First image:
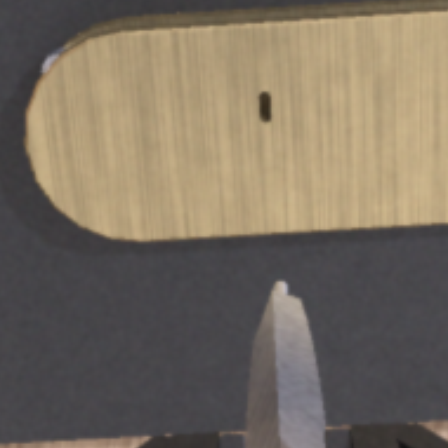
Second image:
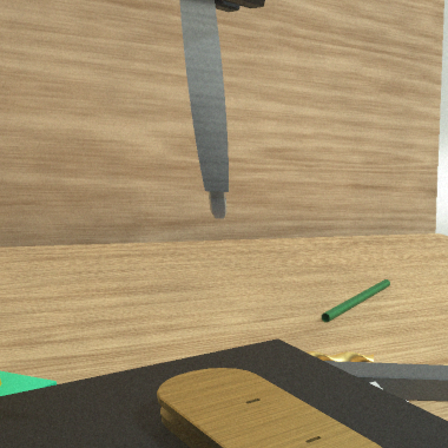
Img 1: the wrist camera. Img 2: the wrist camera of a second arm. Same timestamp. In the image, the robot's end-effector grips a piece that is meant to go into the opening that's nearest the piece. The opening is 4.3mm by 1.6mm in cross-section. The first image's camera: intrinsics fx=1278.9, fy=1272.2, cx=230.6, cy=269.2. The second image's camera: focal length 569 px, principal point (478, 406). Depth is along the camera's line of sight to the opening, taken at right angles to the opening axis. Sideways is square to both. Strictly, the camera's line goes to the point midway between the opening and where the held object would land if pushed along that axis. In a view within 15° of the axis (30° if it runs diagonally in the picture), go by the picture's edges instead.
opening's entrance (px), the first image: (265, 107)
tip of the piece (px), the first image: (275, 291)
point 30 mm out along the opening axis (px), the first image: (269, 185)
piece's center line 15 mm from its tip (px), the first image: (279, 362)
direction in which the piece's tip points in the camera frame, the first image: [0.01, -0.39, 0.92]
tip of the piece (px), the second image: (219, 218)
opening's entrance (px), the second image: (253, 401)
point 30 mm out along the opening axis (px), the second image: (242, 298)
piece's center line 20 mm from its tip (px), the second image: (210, 128)
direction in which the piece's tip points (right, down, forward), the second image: [-0.08, 0.91, 0.41]
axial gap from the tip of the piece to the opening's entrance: 50.4 mm
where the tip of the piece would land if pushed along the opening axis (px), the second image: (241, 404)
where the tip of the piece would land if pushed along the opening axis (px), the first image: (266, 132)

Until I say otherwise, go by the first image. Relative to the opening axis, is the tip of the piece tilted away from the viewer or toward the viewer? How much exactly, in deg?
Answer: 1 degree away

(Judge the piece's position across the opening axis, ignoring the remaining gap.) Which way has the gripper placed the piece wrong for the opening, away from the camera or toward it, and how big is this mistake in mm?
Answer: Away from the camera, 3.5 mm.

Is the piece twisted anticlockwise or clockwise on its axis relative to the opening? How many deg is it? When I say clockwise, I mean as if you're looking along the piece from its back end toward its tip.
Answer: 23 degrees clockwise
